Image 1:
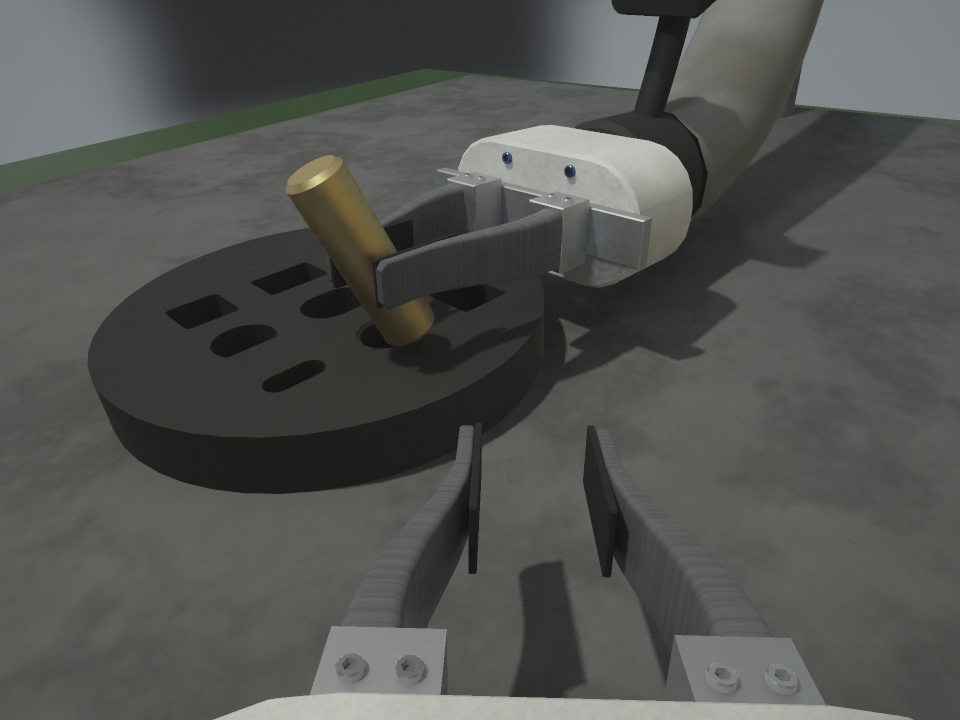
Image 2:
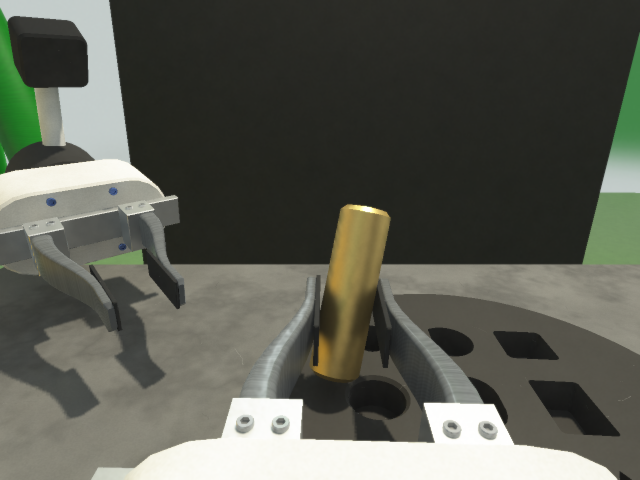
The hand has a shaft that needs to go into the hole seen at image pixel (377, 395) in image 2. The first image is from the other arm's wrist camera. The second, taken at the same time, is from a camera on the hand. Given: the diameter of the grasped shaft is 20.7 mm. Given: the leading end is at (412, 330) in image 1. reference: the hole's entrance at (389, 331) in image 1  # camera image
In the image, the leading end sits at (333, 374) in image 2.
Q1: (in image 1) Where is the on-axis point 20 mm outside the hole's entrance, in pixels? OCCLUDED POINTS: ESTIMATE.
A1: (382, 285)

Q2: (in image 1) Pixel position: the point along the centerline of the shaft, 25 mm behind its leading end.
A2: (379, 278)

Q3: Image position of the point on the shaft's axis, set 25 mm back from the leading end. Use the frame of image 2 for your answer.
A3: (345, 314)

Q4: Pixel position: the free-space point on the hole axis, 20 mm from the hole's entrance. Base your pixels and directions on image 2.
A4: (380, 353)

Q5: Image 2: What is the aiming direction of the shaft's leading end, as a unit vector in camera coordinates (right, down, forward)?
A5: [-0.20, 0.98, -0.01]

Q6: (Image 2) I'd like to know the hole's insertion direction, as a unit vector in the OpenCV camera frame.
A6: [-0.02, 0.95, 0.32]

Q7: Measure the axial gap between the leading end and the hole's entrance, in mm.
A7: 8 mm

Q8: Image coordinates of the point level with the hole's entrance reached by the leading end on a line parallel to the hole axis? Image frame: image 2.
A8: (332, 390)

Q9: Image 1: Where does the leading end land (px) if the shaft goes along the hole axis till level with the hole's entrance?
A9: (414, 348)

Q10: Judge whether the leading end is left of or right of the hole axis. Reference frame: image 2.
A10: left

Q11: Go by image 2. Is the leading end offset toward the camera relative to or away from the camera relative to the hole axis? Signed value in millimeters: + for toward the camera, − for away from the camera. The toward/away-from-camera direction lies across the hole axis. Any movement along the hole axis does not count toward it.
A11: -1

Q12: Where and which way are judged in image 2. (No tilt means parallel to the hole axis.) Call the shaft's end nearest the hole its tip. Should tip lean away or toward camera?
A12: away

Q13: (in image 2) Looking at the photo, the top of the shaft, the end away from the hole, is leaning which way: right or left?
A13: right

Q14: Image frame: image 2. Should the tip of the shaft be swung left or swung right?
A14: It should be swung right.
